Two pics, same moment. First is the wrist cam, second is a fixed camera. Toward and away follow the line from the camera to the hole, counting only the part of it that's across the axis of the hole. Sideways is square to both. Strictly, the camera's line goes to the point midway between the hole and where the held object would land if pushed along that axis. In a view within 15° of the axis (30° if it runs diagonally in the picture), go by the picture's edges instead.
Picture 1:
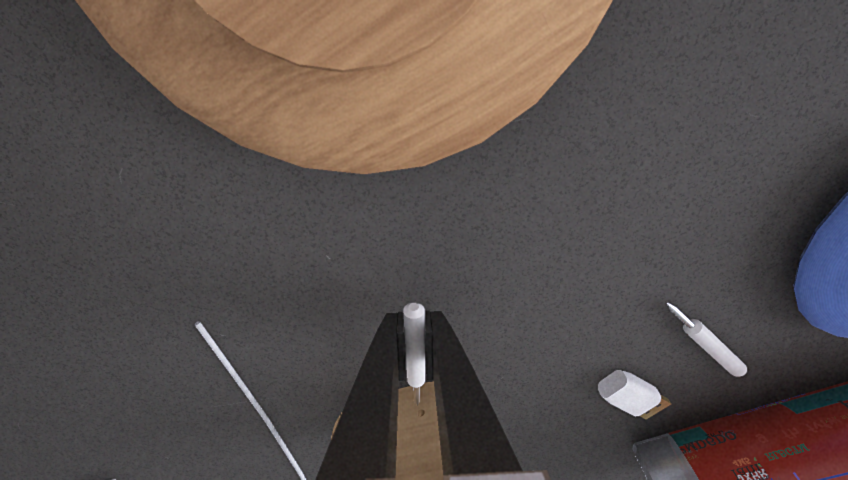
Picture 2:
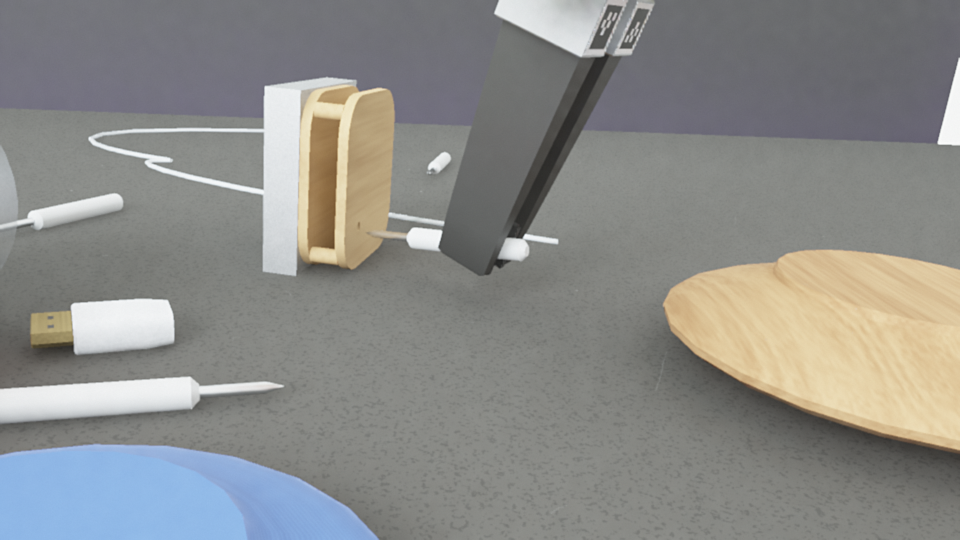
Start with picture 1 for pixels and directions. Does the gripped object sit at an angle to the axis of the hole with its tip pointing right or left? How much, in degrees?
14° left
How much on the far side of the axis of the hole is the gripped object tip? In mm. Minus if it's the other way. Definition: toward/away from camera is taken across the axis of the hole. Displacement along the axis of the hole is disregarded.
2.3
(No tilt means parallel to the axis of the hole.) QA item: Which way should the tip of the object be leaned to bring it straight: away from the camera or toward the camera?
The tip should be leaned 13° toward the camera.
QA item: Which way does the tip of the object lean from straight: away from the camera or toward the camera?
The tip leans 13° away from the camera.
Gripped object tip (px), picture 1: [417, 405]
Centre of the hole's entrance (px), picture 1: [420, 412]
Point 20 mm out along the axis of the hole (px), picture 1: [403, 384]
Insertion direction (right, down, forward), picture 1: [0.33, 0.79, 0.52]
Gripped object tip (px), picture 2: [365, 232]
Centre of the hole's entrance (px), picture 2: [358, 226]
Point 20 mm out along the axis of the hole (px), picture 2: [415, 233]
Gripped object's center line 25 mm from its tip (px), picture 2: [427, 239]
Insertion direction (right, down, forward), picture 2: [-0.98, -0.13, 0.12]
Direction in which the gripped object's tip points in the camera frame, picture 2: [-0.89, -0.12, 0.44]
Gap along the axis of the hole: 2.2 mm
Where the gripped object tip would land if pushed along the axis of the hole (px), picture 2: [359, 231]
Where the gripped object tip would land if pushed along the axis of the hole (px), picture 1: [418, 408]
